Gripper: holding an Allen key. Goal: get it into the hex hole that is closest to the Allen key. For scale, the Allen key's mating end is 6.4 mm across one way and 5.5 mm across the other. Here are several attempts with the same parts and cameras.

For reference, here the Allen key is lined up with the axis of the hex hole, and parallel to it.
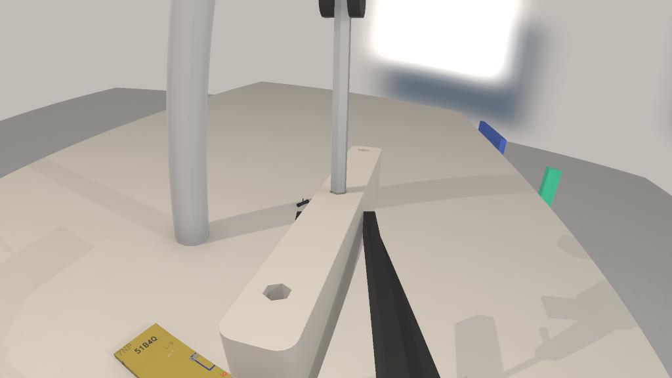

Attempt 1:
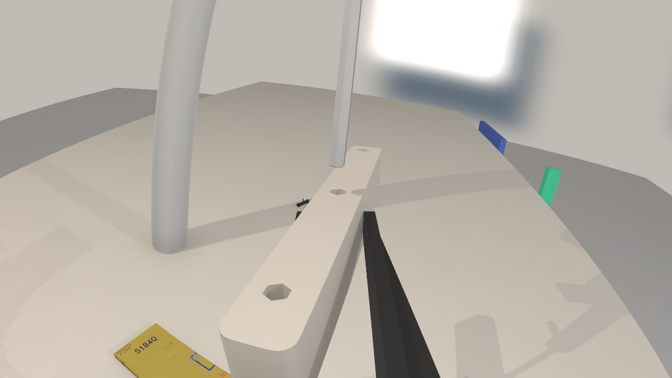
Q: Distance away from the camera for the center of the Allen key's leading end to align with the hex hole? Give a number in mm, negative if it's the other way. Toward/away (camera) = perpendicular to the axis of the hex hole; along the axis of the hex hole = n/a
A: 3.7
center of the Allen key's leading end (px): [336, 166]
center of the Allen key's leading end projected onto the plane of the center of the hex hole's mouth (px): [335, 194]
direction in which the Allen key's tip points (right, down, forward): [-0.10, 0.95, 0.29]

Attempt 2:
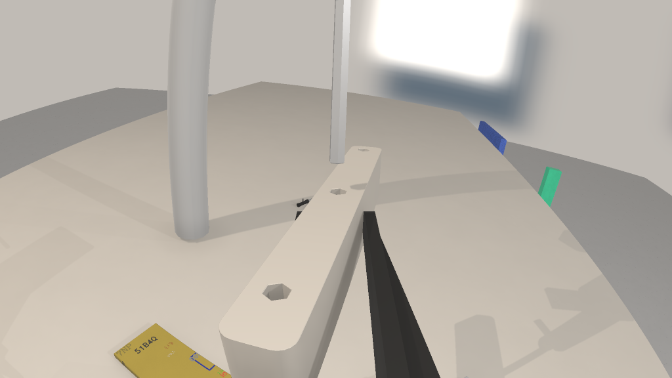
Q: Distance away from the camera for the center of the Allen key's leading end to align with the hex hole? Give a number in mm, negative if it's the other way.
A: -1.9
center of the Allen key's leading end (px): [336, 162]
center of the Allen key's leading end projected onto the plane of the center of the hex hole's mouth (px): [336, 189]
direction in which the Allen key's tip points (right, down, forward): [-0.04, 0.95, 0.32]

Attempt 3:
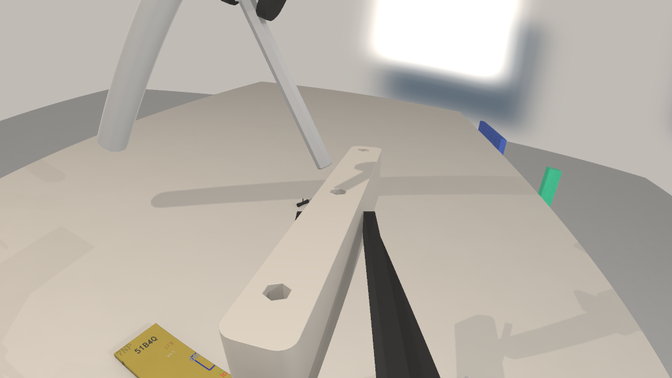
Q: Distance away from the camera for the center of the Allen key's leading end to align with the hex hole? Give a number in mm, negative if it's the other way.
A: -1.5
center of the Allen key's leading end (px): [325, 166]
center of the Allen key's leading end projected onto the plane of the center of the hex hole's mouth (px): [325, 189]
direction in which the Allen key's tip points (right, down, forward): [0.41, 0.88, 0.25]

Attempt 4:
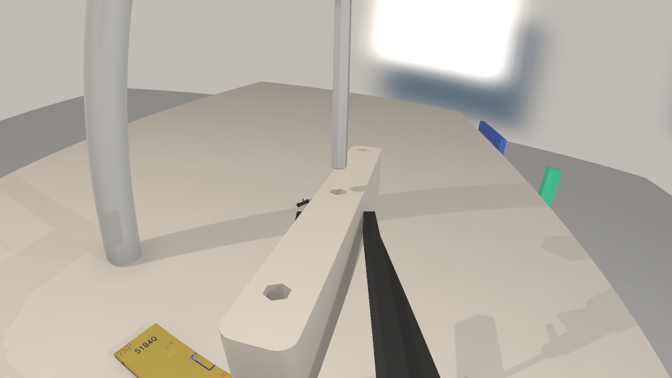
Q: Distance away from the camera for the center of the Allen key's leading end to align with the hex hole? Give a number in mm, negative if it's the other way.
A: -0.1
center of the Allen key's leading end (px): [339, 167]
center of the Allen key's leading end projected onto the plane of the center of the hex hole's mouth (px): [338, 191]
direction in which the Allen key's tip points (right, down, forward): [-0.02, 0.93, 0.37]

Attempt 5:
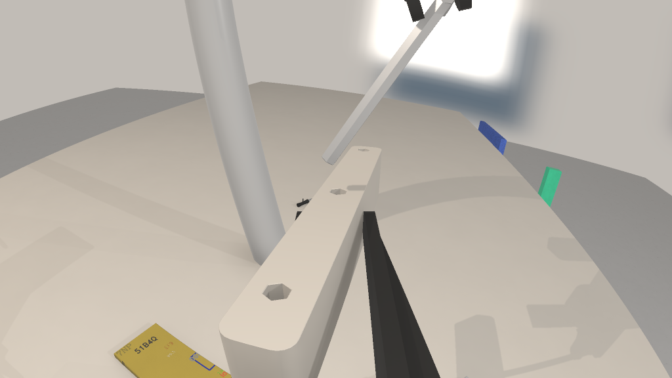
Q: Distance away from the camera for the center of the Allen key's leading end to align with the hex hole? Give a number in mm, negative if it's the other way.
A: -0.8
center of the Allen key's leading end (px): [327, 160]
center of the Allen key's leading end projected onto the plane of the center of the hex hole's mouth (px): [327, 190]
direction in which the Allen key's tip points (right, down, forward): [-0.55, 0.74, 0.39]

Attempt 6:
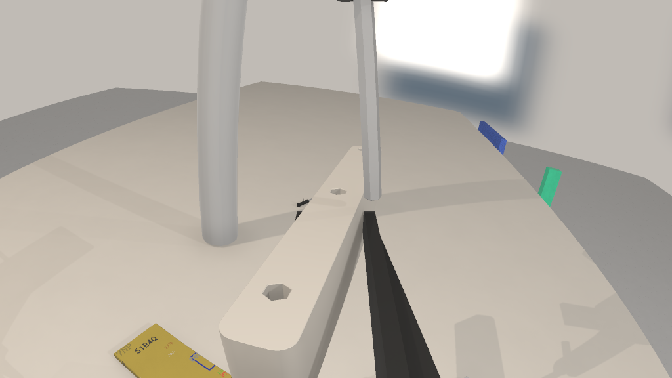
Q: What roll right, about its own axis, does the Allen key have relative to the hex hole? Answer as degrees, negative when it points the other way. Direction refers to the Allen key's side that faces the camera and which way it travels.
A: -7
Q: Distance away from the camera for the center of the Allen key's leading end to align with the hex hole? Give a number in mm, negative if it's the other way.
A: 14.3
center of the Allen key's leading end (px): [372, 197]
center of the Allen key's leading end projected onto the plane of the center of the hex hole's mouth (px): [372, 207]
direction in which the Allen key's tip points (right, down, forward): [0.07, 0.91, 0.41]

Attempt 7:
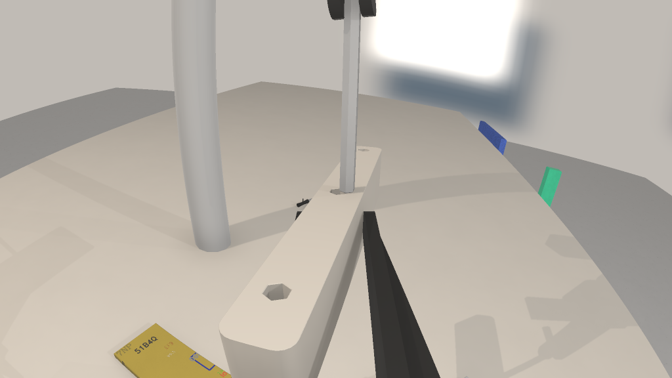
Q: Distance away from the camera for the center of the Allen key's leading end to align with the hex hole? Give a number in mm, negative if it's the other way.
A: -0.6
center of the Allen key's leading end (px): [347, 190]
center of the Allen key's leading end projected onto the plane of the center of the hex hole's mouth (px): [347, 191]
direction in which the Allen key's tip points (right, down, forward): [-0.02, 0.93, 0.37]
